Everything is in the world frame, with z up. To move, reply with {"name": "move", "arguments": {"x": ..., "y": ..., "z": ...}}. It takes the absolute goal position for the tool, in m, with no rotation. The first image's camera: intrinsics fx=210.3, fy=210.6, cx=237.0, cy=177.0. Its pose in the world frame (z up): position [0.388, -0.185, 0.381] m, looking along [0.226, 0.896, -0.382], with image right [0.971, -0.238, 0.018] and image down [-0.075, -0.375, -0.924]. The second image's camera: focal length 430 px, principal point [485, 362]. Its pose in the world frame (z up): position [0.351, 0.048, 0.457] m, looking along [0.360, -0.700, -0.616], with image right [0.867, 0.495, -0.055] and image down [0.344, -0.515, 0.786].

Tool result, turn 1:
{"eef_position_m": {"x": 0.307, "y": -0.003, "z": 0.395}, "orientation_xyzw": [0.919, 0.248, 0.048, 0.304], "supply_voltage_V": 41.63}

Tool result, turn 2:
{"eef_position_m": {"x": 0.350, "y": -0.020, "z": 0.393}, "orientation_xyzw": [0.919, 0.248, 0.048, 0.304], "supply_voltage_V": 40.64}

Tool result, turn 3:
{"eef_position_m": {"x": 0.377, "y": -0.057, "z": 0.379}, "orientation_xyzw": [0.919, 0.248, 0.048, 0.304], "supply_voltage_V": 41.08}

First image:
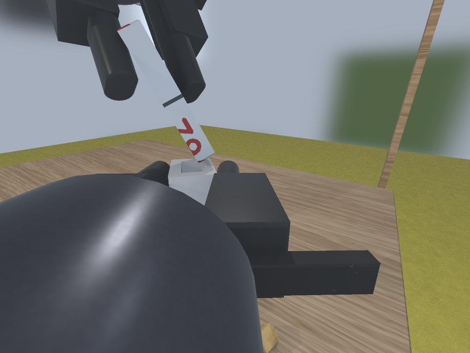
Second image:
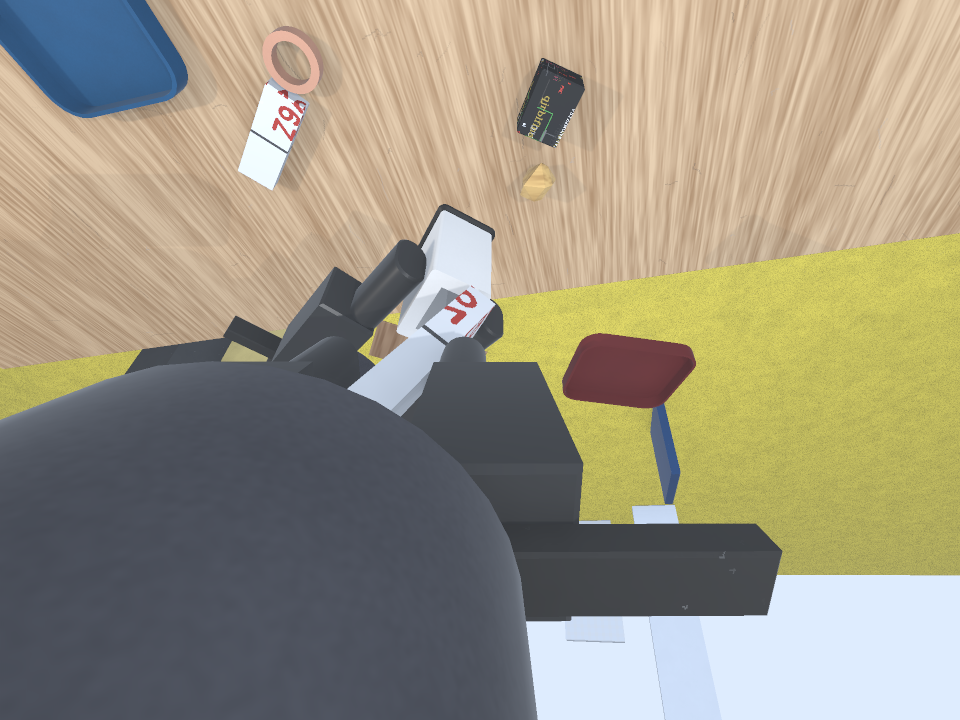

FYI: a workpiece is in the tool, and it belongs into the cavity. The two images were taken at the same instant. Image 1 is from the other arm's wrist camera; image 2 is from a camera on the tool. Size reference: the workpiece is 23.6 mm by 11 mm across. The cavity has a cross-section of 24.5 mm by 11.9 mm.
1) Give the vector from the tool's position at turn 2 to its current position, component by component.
{"x": 0.027, "y": -0.037, "z": -0.014}

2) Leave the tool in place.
{"name": "move", "arguments": {"x": 0.377, "y": -0.057, "z": 0.379}}
